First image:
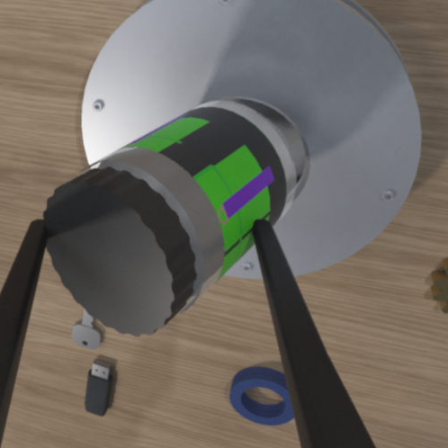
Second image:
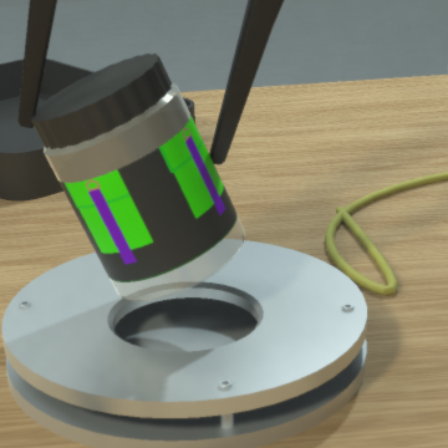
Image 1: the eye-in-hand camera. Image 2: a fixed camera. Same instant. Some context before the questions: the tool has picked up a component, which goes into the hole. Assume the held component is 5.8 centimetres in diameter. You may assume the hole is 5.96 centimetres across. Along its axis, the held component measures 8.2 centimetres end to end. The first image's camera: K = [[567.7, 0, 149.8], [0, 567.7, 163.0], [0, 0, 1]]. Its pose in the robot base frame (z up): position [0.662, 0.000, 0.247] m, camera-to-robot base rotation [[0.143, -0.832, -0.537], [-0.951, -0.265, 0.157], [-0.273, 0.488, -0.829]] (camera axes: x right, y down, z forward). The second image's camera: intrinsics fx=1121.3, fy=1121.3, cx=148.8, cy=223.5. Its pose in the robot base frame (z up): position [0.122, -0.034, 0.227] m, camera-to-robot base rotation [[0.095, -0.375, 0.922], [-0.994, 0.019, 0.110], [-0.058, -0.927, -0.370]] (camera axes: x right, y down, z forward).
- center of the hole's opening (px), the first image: (237, 161)
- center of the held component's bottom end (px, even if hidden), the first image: (233, 165)
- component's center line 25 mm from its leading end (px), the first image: (200, 189)
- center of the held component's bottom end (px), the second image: (182, 264)
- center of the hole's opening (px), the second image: (185, 314)
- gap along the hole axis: 0.0187 m
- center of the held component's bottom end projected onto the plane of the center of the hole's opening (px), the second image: (184, 305)
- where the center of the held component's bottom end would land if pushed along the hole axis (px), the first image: (239, 145)

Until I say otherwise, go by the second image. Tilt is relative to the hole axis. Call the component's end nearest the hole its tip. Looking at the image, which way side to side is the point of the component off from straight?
Right

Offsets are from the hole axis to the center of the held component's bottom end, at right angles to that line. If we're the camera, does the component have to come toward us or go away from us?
toward us
